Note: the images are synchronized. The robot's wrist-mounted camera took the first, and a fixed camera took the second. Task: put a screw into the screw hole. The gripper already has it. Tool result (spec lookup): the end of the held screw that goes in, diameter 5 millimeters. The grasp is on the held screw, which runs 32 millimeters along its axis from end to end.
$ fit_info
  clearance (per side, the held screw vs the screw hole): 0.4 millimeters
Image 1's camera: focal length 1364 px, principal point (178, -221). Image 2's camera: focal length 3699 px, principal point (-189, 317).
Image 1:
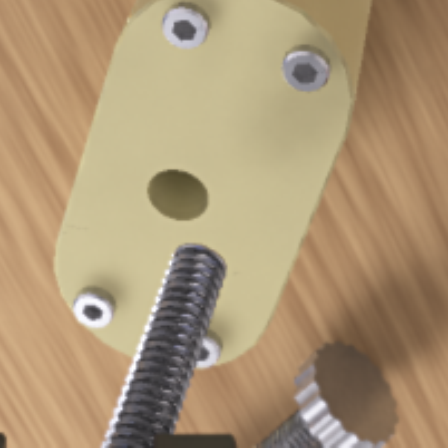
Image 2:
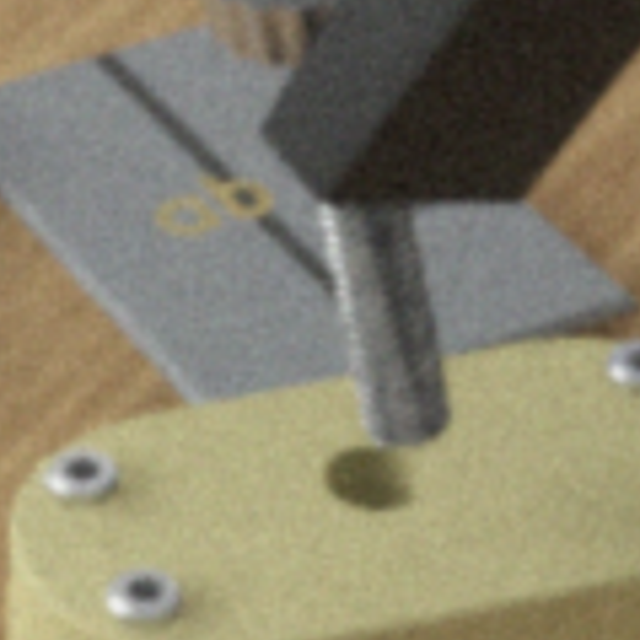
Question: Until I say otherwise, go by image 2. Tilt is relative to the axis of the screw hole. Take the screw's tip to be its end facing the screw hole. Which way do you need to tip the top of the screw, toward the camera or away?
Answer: away
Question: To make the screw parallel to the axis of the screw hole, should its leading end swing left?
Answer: Yes
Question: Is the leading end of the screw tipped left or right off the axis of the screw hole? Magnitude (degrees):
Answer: 12° right
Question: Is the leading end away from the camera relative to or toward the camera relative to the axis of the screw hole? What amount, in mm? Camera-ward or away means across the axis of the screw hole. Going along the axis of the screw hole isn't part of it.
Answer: 3.3 mm toward
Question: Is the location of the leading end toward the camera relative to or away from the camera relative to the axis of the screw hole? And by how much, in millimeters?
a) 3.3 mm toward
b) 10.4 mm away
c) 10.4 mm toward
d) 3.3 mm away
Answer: a
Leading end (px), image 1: (201, 260)
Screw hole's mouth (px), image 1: (178, 195)
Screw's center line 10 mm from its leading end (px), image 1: (165, 360)
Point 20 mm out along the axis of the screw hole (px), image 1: (123, 362)
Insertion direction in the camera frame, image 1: [0.21, -0.38, 0.90]
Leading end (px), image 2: (408, 422)
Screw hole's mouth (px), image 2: (374, 477)
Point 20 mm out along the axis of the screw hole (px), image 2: (397, 191)
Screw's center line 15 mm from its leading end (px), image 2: (366, 211)
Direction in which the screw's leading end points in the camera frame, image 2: [0.24, 0.76, 0.60]
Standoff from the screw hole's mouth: 6.8 mm
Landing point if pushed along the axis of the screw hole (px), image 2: (400, 516)
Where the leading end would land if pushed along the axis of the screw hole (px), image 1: (215, 208)
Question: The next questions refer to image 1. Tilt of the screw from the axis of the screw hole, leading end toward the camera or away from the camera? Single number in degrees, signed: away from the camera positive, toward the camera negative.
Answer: -12
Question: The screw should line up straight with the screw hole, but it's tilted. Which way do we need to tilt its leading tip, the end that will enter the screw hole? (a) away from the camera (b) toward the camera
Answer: a
